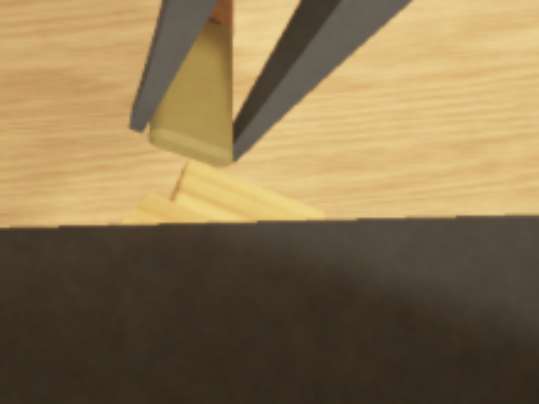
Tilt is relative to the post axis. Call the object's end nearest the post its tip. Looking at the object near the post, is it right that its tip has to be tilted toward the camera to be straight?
Yes
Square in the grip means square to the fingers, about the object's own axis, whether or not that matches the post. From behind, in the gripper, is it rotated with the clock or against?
with
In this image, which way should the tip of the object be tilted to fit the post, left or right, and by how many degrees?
Left, 10 degrees
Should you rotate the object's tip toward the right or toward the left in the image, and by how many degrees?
Toward the left, 10°
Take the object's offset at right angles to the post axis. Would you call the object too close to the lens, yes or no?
Yes
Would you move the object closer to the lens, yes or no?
No
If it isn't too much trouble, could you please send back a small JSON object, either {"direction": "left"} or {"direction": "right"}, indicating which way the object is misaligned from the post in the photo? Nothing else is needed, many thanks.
{"direction": "right"}
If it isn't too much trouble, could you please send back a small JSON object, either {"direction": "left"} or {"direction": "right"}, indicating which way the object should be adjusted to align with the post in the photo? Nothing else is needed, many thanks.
{"direction": "left"}
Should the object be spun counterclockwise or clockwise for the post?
Clockwise
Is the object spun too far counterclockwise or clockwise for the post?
Counterclockwise
